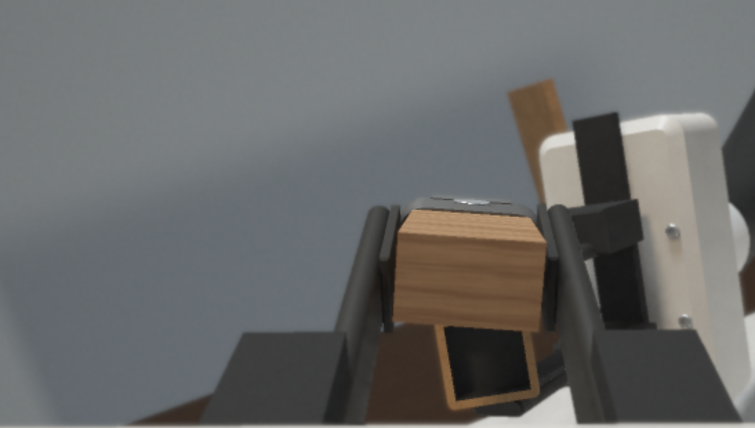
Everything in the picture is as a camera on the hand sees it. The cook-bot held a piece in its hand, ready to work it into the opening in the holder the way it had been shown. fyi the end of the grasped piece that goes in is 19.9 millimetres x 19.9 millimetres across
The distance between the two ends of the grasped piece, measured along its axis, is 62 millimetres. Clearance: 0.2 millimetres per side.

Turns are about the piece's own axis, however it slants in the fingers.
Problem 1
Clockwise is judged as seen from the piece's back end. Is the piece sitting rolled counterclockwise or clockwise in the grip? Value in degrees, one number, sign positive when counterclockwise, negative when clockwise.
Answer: -4
